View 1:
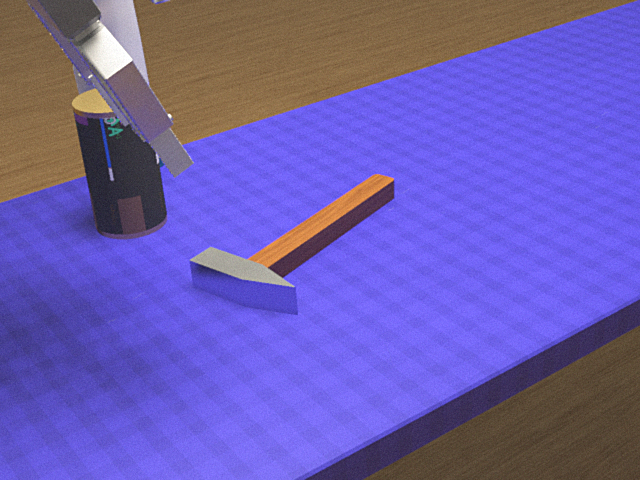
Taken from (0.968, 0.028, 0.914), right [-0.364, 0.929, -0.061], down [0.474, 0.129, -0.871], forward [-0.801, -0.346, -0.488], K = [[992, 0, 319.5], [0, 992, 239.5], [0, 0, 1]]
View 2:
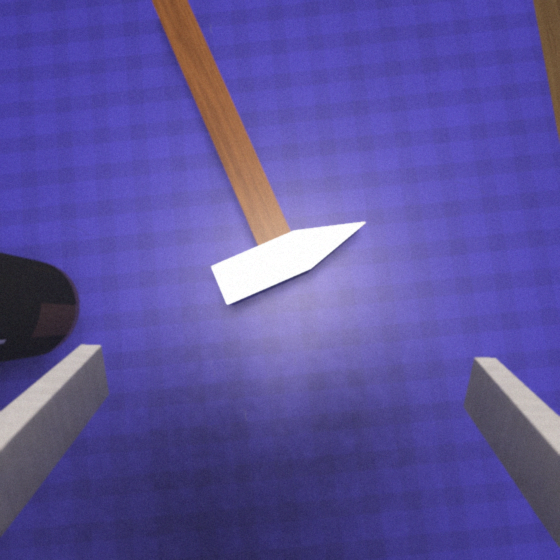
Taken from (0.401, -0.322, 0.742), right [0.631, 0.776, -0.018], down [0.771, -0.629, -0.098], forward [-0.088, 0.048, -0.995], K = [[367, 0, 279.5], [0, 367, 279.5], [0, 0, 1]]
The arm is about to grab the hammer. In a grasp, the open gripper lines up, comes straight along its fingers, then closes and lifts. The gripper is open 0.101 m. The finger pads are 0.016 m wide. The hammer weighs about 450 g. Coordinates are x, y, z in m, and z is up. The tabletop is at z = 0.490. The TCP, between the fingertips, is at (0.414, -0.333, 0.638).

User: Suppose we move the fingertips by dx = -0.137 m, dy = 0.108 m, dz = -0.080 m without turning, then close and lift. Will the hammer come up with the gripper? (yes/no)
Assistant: no

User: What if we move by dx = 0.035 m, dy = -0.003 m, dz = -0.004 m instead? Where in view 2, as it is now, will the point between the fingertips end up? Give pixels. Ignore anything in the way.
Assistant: (354, 480)

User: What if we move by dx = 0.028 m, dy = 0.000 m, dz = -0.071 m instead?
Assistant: (323, 399)

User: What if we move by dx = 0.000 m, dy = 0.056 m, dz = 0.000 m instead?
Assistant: (435, 251)

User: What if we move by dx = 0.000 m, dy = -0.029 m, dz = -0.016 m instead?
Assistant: (214, 426)

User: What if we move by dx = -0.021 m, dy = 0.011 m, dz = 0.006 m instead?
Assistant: (267, 290)

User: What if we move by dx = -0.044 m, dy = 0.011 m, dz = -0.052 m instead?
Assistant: (239, 259)
